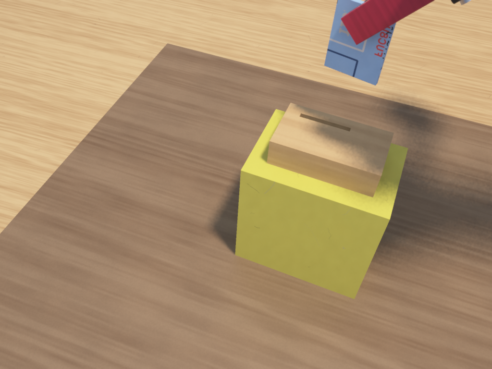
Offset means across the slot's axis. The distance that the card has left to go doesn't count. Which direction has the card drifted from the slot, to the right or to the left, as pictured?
It has drifted to the right.
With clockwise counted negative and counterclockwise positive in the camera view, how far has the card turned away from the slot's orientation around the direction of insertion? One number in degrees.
-10°
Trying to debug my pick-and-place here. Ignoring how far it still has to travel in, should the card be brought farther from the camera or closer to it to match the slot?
Closer
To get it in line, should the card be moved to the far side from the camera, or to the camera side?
To the camera side, 2 mm.
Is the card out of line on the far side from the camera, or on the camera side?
On the far side from the camera, 2 mm.
